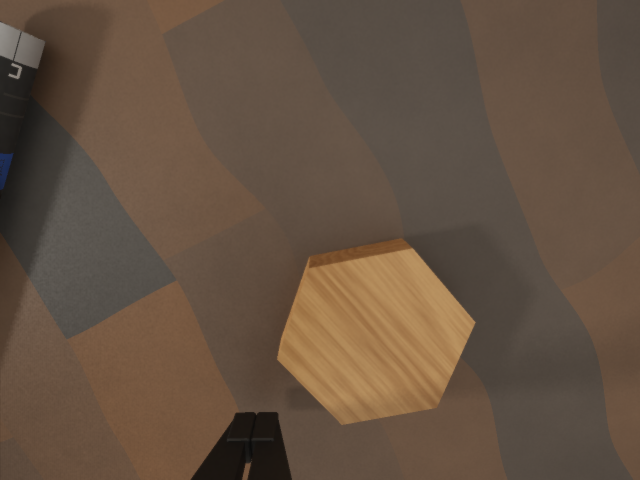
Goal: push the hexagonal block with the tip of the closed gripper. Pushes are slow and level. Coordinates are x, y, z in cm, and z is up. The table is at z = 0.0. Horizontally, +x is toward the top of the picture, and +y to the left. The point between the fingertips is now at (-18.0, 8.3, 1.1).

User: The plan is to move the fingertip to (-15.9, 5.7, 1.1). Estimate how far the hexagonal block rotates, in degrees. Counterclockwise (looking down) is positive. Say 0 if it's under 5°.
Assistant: 0

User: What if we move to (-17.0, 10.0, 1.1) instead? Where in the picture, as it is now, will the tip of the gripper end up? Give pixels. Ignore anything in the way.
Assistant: (210, 400)

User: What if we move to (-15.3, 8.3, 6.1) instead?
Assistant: (219, 470)

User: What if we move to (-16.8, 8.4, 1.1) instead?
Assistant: (254, 393)

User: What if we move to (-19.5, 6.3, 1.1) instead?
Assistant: (312, 460)

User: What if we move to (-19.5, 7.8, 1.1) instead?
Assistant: (271, 459)
